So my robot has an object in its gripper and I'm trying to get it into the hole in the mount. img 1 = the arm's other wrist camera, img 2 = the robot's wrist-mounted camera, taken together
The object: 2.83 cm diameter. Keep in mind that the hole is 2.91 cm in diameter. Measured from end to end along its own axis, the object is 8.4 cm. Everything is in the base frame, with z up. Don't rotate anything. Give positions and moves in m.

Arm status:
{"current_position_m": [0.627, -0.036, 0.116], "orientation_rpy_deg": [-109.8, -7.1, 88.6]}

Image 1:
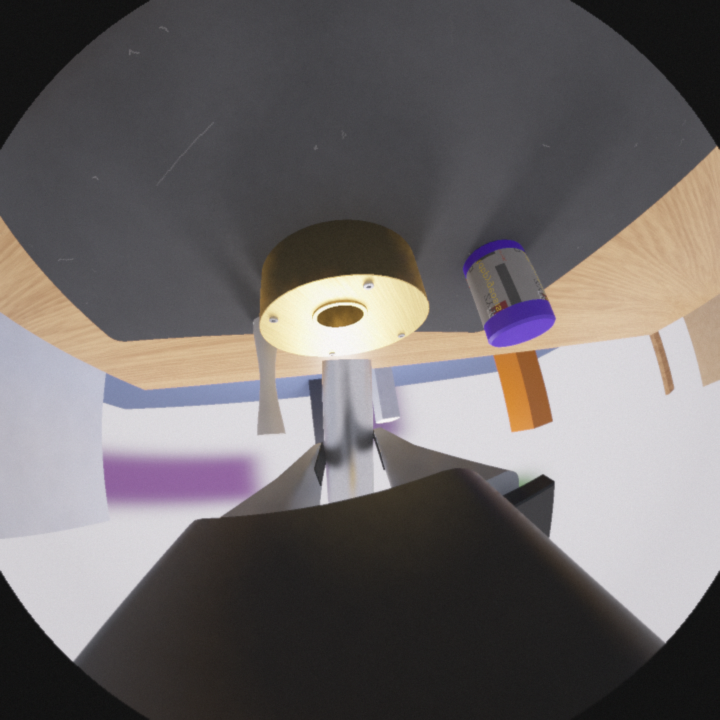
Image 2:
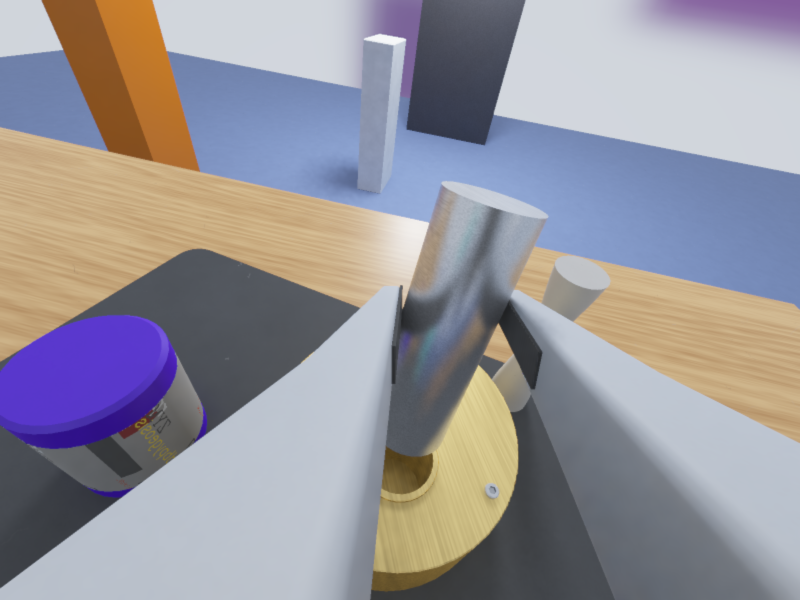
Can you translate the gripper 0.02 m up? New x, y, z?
[0.627, -0.036, 0.136]
